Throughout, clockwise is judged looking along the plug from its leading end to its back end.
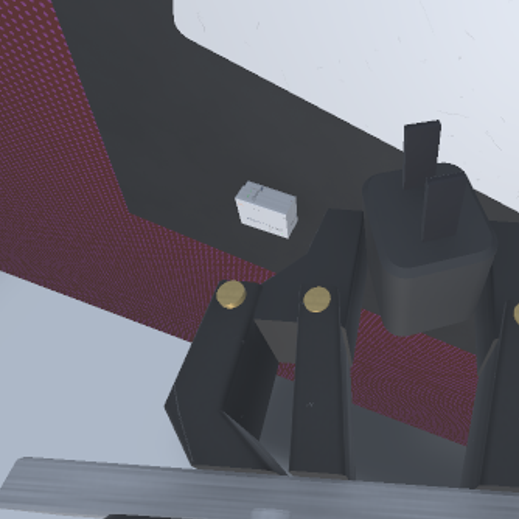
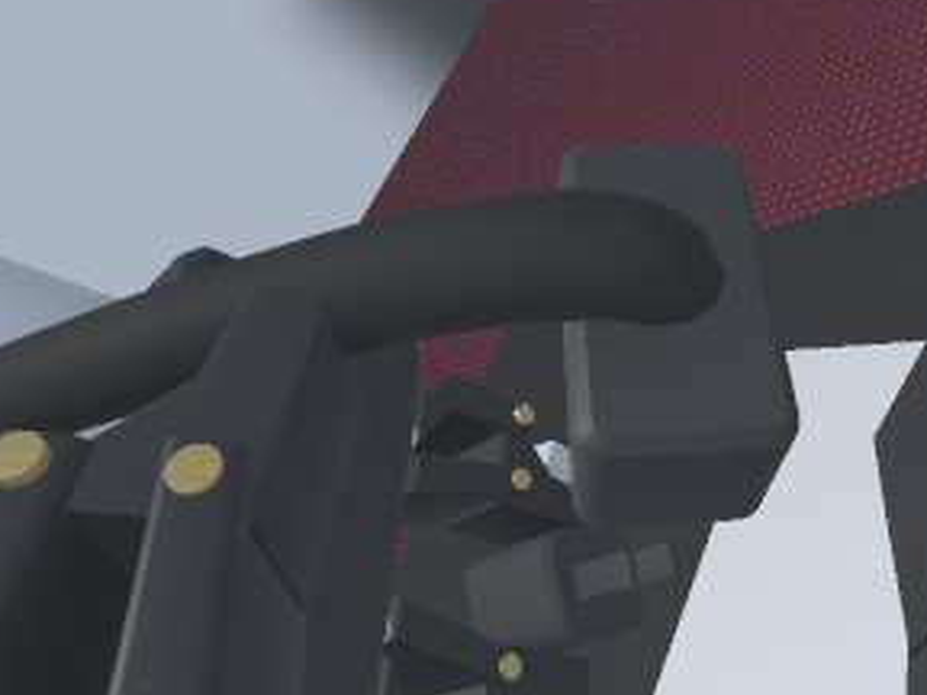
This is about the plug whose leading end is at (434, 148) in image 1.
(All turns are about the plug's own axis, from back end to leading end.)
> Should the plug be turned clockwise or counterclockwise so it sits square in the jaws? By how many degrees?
20° clockwise

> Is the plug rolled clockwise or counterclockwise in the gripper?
counterclockwise
